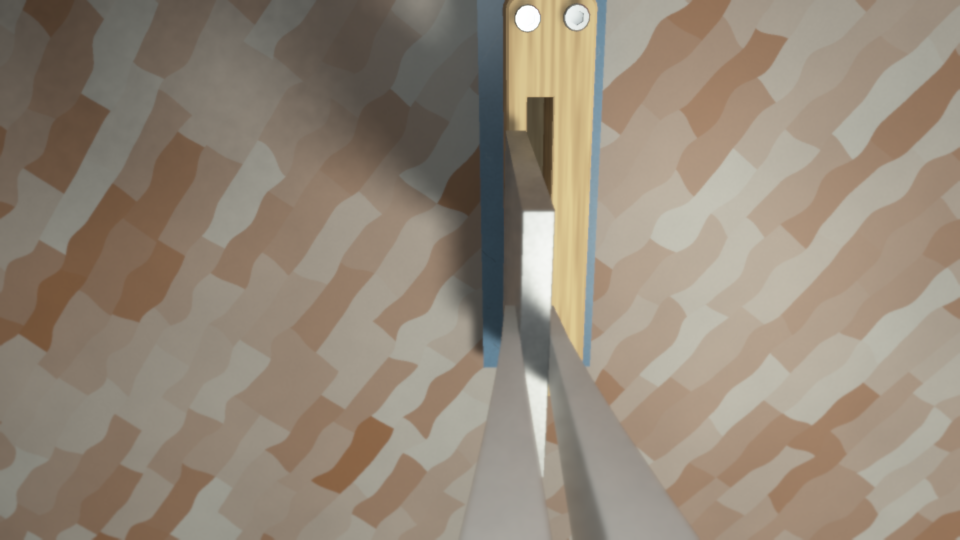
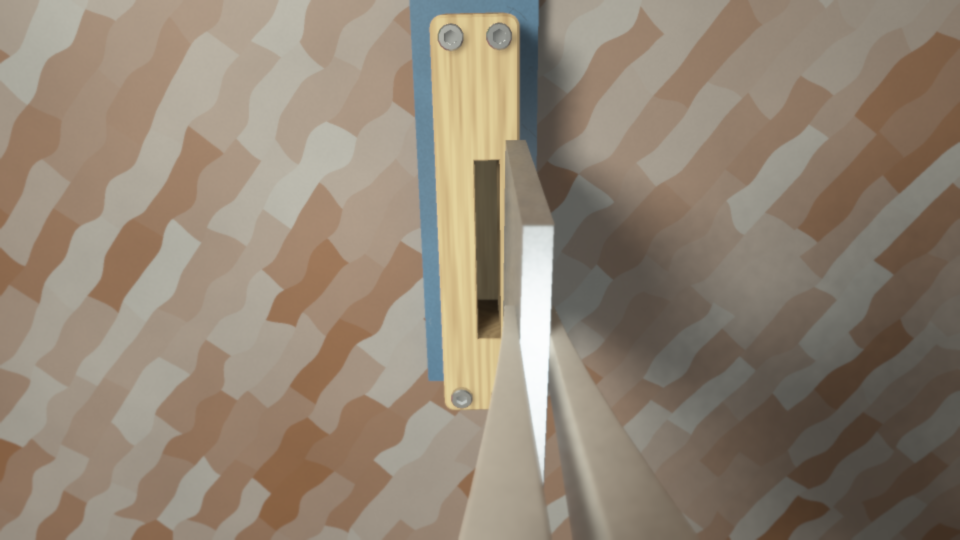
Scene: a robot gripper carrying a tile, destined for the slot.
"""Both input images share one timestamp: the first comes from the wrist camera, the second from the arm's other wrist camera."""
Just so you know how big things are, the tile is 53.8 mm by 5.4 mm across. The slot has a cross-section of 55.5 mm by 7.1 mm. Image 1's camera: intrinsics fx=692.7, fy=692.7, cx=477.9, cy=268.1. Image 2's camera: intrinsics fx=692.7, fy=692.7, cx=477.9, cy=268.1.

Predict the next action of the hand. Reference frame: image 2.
Shift the tile 7.9 mm to the left and 6.5 mm further from the camera. Then slide it straight in.
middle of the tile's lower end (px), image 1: (513, 225)
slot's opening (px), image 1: (538, 196)
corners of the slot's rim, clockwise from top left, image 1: (526, 97), (553, 96), (549, 286), (525, 286)
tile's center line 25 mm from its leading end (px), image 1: (518, 256)
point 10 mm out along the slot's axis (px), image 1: (541, 206)
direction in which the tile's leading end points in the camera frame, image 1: [0.00, -0.36, 0.93]
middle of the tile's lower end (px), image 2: (513, 234)
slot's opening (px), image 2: (488, 254)
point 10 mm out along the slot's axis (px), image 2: (489, 266)
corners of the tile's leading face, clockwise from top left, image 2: (505, 139), (525, 139), (521, 319), (502, 319)
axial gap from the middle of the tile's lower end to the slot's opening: 3.9 mm
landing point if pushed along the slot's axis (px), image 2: (512, 229)
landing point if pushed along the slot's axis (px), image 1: (513, 221)
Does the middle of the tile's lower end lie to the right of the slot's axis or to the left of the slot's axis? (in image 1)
left
